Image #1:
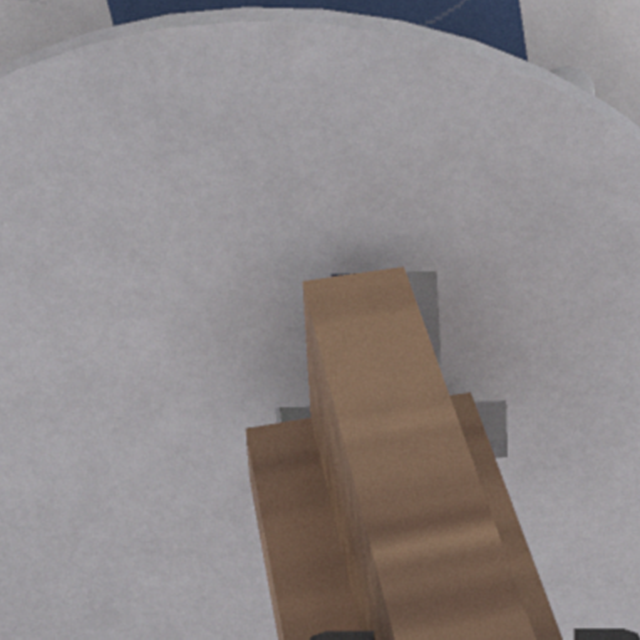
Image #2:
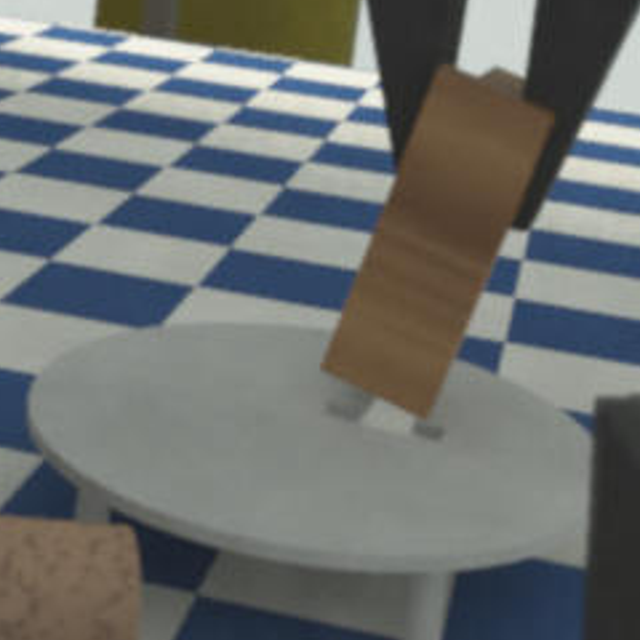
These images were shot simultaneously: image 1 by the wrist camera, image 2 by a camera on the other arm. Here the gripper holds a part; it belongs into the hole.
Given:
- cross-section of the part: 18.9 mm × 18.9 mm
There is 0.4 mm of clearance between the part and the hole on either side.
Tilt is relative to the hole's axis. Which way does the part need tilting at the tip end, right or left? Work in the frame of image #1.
Right
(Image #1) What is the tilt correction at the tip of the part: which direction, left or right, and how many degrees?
Right, 13°
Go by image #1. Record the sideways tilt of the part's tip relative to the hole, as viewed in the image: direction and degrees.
Left, 13°
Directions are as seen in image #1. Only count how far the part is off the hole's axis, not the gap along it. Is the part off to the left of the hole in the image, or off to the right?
It's off to the left.
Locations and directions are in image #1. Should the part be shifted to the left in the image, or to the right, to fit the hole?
It should be shifted to the right.
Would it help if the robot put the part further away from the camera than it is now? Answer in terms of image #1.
Yes
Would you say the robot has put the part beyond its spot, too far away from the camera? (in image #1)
No
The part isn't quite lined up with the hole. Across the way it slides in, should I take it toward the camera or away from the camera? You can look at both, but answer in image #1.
away
